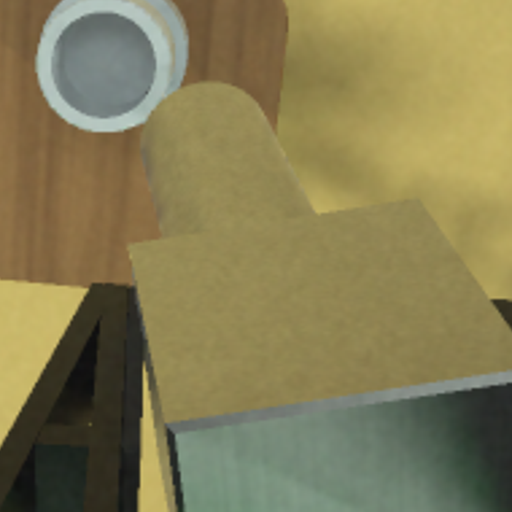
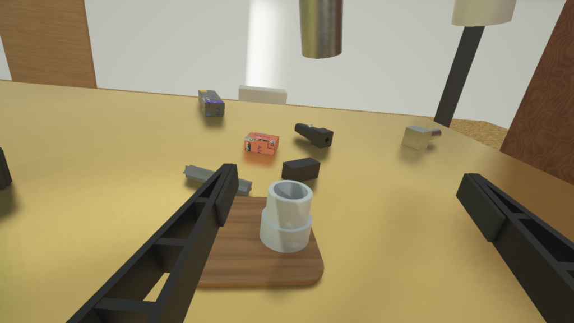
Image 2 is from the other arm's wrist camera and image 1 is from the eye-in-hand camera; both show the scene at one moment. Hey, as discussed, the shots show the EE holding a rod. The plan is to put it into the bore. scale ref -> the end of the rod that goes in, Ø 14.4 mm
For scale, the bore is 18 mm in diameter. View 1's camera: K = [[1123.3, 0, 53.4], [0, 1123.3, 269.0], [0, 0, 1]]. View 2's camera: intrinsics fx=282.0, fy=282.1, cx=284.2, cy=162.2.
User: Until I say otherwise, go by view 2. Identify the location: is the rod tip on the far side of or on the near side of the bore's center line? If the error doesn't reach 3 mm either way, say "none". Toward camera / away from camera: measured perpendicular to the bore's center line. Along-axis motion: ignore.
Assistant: Near side
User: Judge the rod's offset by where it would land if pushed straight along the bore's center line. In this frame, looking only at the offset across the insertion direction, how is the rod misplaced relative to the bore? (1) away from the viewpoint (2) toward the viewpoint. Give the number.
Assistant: 2
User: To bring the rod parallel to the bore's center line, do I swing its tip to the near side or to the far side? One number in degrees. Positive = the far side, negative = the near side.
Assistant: -14
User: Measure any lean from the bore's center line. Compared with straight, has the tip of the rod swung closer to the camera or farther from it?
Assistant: farther
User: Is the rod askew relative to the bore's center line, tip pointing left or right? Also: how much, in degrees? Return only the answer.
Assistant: Right, 10°
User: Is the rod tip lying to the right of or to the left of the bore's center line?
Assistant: Right
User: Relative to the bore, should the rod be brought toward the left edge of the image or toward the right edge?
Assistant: It should be brought toward the left edge.
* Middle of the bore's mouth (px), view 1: [103, 65]
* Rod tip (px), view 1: [204, 142]
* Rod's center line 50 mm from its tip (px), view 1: [313, 426]
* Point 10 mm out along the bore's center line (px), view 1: [96, 72]
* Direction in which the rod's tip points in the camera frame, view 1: [-0.04, -0.51, 0.86]
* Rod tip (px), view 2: [321, 52]
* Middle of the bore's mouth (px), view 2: [290, 190]
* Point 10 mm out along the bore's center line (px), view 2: [293, 172]
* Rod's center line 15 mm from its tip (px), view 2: [320, 5]
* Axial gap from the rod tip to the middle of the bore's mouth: 67 mm
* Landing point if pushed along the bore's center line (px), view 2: [297, 210]
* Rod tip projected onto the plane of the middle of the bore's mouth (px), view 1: [212, 70]
